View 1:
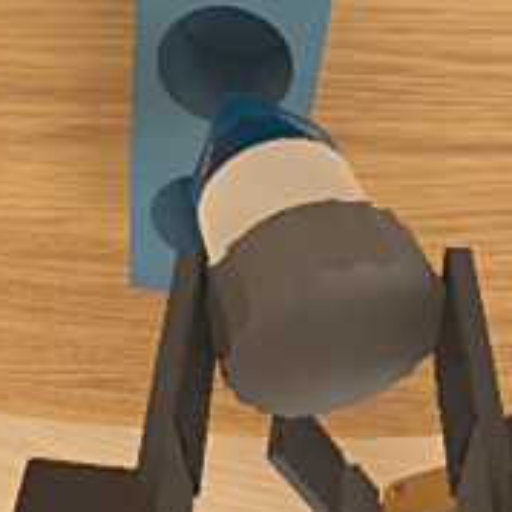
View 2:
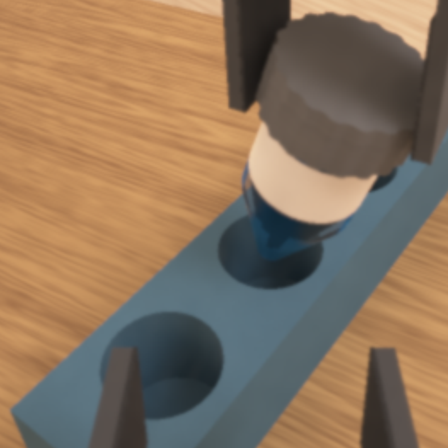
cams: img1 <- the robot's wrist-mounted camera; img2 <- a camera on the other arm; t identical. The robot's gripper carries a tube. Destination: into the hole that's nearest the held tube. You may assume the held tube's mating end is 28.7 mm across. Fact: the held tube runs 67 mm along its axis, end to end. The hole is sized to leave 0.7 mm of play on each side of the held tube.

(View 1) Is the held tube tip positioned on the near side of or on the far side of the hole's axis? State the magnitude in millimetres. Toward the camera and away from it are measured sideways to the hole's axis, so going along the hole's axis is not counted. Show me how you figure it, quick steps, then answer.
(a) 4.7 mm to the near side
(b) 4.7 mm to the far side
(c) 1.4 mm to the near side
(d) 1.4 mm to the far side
View 1: leading end at [235, 103], hole at [224, 67]
View 2: leading end at [270, 249], hole at [270, 247]
Let g be the gap along the axis, d the offset away from view 1's camera, and s the offset to the right in view 1
s ≈ 3.8 mm
In view 1 it looks 7.0 mm out along the axis: 0.54 g + 0.84 d - 0.02 s = 7.0
In view 2 it looks -0.4 mm out along the axis: 0.68 g - 0.56 d - 0.47 s = -0.4
Solving: g = 5.9 mm, d = 4.7 mm
Final answer: b

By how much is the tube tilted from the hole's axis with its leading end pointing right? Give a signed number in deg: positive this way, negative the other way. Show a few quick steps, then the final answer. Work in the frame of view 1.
Leading end at [235, 103]
50 mm back along its center line: [305, 268]
If it were straight, that would be at [207, 276]
The difference has a component of 95.0 px right
At about 6.15 px/mm, that's 95.0 / 6.15 = 15.4 mm
Its rear end leans asin(15.4 / 50) = 18° that way, so its leading end points left
Final answer: -18

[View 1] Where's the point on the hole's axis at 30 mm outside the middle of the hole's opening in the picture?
[206, 153]

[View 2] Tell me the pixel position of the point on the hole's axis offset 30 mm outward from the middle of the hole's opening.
[268, 167]

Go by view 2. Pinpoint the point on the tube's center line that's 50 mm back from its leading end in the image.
[330, 125]

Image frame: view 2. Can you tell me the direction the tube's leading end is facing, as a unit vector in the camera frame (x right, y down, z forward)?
[-0.25, 0.66, 0.71]

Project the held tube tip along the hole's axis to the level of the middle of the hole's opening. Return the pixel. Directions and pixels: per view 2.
[270, 263]

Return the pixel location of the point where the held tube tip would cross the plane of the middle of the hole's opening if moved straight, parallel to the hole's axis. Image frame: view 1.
[238, 88]

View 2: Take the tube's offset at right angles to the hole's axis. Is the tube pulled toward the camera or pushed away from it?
pulled

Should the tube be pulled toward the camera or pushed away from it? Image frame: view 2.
pushed

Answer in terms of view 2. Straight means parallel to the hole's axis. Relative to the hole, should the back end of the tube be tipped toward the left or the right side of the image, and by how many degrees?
Toward the left side, 16 degrees
